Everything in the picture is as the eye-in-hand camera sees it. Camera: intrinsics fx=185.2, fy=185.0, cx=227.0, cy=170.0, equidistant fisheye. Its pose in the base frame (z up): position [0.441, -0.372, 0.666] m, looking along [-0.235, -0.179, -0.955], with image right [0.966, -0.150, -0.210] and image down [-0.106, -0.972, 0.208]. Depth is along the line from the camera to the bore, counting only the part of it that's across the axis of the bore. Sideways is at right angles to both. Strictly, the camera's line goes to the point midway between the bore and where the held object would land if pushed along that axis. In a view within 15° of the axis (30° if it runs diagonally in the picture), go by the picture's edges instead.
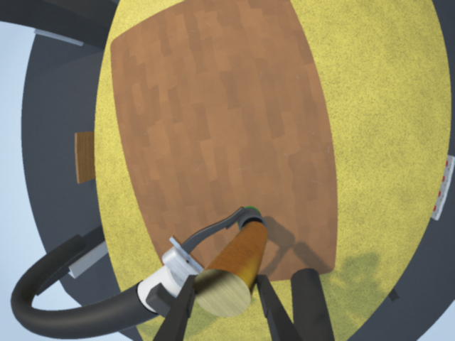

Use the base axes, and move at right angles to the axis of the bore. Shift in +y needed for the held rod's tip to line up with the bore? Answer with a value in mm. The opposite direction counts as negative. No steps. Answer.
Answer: -7.2

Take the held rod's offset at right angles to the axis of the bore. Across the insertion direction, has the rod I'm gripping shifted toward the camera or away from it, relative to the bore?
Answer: It has shifted toward the camera.

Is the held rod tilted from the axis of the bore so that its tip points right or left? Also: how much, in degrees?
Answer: Right, 12.8°

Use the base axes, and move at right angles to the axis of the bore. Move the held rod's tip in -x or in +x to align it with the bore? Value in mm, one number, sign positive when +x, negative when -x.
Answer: 3.9

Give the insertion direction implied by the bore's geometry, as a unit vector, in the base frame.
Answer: [-0.24, -0.18, -0.96]

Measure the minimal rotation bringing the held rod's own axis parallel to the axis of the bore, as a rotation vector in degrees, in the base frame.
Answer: [6, 15, -4]

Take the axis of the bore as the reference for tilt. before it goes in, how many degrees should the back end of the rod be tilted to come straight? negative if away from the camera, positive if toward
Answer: -10.5°

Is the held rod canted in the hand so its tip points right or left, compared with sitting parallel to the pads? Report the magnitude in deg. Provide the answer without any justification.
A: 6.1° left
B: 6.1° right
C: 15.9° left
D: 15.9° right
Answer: D

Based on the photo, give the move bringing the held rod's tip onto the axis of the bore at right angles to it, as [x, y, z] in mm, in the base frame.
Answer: [3.9, -7.2, 0.4]

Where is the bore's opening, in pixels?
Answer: (253, 228)

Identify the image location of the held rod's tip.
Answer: (254, 235)

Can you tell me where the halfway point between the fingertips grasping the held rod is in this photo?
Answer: (227, 279)

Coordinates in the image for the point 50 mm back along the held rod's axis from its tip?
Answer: (244, 253)

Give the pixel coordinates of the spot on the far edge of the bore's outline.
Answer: (257, 238)

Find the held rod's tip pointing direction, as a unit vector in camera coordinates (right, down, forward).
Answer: [0.27, 0.08, 0.96]

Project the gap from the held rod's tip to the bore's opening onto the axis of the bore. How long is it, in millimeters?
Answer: Can't tell exactly from this far: probably 22 to 45 mm. A closer look would settle it.

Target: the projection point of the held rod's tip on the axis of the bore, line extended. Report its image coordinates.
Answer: (259, 241)

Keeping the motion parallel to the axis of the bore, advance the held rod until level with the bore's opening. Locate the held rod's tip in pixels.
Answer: (249, 223)
